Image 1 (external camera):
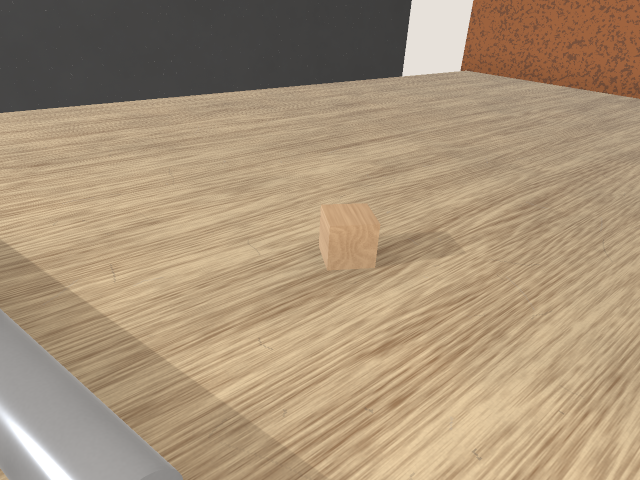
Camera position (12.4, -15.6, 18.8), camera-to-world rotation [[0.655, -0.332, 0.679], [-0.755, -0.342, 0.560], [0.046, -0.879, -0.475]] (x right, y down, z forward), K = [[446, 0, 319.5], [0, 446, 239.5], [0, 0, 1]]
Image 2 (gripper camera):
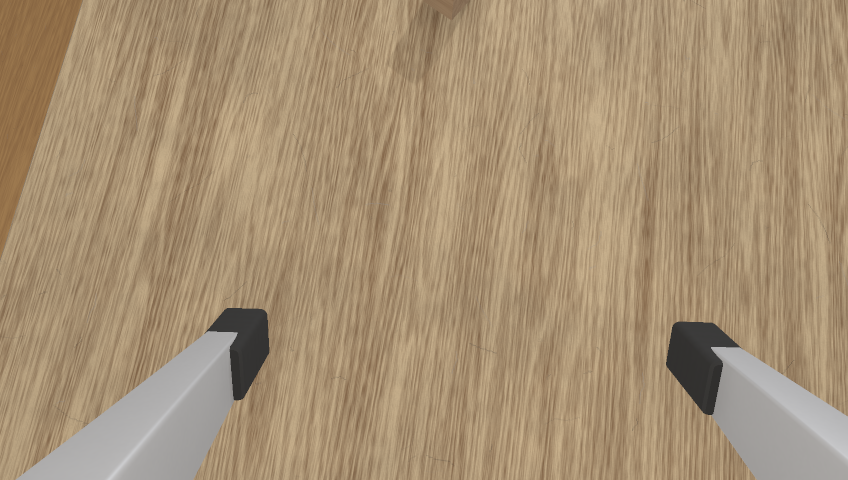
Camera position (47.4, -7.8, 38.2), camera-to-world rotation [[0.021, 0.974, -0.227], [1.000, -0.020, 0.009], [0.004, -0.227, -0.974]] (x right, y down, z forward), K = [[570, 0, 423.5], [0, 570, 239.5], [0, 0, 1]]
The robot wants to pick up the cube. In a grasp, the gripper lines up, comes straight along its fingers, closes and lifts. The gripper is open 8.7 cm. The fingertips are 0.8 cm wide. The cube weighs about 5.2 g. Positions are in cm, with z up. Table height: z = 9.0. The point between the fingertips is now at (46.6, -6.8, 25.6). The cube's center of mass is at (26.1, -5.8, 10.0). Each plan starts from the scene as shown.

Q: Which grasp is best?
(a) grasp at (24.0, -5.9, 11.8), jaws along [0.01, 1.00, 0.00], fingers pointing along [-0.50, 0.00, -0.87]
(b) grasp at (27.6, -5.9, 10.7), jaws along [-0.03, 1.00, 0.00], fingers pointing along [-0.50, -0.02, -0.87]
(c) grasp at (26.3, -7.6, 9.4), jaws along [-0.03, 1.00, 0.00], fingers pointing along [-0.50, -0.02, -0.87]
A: (c)

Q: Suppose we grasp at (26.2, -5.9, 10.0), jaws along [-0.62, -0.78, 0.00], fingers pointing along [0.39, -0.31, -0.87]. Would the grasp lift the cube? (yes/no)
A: yes

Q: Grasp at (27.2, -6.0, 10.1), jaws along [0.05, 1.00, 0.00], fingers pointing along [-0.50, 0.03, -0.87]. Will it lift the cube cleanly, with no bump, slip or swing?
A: No

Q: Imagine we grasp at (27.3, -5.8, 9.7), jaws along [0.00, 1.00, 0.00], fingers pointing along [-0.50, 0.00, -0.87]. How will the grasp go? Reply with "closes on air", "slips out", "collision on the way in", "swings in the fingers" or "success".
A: slips out
